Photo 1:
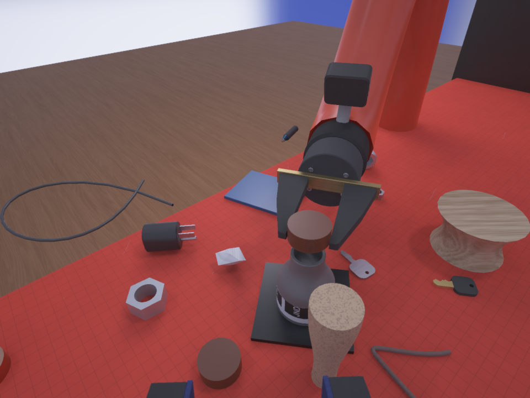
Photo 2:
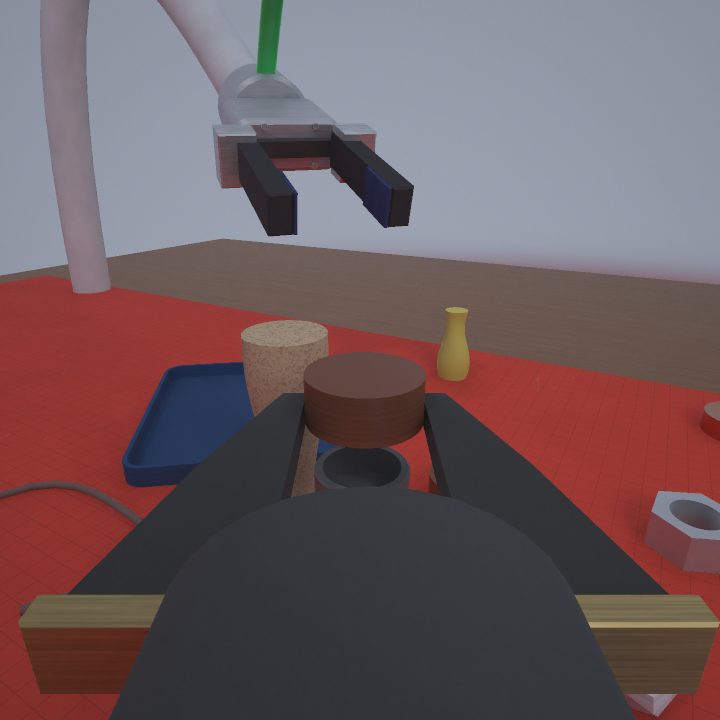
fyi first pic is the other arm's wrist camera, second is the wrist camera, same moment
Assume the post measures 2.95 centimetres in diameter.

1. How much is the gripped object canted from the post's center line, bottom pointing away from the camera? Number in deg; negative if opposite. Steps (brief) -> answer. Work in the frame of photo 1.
If it were straight, the gripped object would be seen about 46° from end-on
It's seen about 46° from end-on
Its top leans 46 - 46 = 0°
So: 0
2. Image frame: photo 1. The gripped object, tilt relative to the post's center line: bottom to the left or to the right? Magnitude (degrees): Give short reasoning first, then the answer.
Bottom at (308, 237)
10 mm back along its center line: (309, 228)
If it were straight, that would be at (309, 228)
The difference has a component of 0.1 px to the left
At about 1.28 px/mm, that's 0.1 / 1.28 = 0.1 mm
Its top leans asin(0.1 / 10) = 1° that way, so its bottom points to the right
So: Right, 1 deg
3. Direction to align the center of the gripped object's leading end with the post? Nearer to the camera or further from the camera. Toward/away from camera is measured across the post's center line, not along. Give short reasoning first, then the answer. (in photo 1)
Photo 1: bottom at (308, 237), post at (308, 252)
Photo 2: bottom at (364, 419), post at (362, 465)
Let g be the gap along the axis, d the offset away from photo 1's camera, and s the offset to the right in photo 1
s ≈ -0.5 mm
In photo 1 it looks 12.0 mm out along the axis: 0.69 g + 0.72 d = 12.0
In photo 2 it looks 13.5 mm out along the axis: 0.84 g - 0.53 d - 0.09 s = 13.5
Solving: g = 16.5 mm, d = 0.8 mm
So: Nearer
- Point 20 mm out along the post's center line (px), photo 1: (309, 235)
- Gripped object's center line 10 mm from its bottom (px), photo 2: (364, 387)
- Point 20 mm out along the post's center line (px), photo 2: (362, 406)
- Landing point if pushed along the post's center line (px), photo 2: (364, 467)
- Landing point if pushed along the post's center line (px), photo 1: (307, 252)
